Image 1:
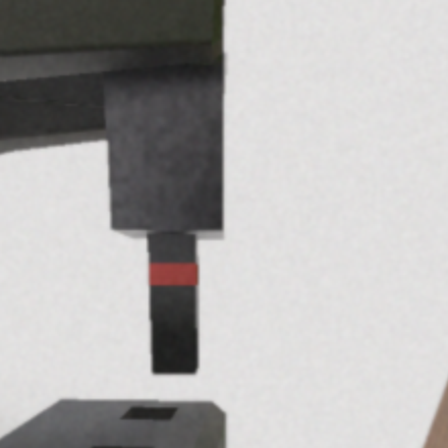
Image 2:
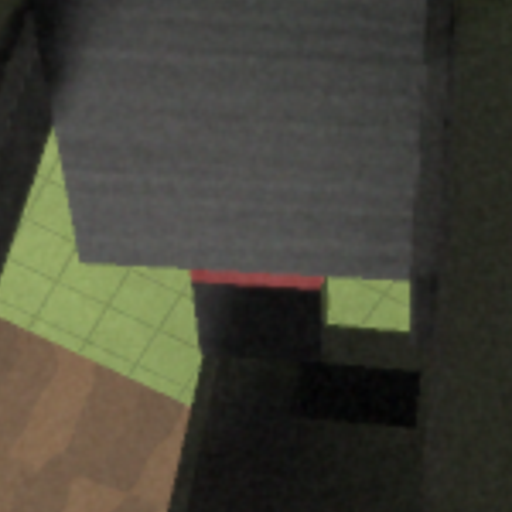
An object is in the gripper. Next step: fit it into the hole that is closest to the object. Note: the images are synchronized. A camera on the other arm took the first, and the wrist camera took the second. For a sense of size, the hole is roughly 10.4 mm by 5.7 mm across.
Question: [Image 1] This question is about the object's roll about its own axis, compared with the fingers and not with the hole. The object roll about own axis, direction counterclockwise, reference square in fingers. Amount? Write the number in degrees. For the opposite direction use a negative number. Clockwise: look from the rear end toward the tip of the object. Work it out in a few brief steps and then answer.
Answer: Across its tip, its midline runs from [155, 371] to [197, 372]
Square in the fingers, that would run from [155, 371] to [197, 372]
So it's rolled about 0°
So: 0
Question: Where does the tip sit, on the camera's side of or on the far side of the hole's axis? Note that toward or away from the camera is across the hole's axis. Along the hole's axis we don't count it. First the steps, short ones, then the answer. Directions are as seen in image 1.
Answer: Image 1: tip at [176, 371], hole at [150, 413]
Image 2: tip at [265, 334], hole at [356, 393]
Let g be the gap along the axis, d the offset away from image 1's camera, and s the offset to the right in image 1
s ≈ 3.2 mm
In image 1 it looks 4.7 mm out along the axis: 0.99 g + 0.14 d = 4.7
In image 2 it looks -7.6 mm across the axis (right is positive): -1.0 d = -7.6
Solving: g = 3.7 mm, d = 7.6 mm
So: Far side
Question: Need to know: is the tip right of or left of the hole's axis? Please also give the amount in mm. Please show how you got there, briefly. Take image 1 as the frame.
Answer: Tip at [176, 371], hole at [150, 413]
Gap along the axis ≈ 3.8 mm
Pushed straight in, it lands at [177, 404]
Its miss has a component of 27.2 px right
Scale that way ≈ 8.49 px/mm
Offset = 27.2 / 8.49 = 3.2 mm
So: 3.2 mm right
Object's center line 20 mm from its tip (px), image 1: [172, 183]
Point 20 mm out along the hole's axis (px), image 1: [144, 217]
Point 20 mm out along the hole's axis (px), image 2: [358, 233]
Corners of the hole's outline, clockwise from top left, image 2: [298, 360], [421, 371], [415, 428], [289, 417]
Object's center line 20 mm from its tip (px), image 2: [253, 166]
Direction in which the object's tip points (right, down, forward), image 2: [-0.02, 0.73, 0.68]
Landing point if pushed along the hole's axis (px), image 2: [266, 361]
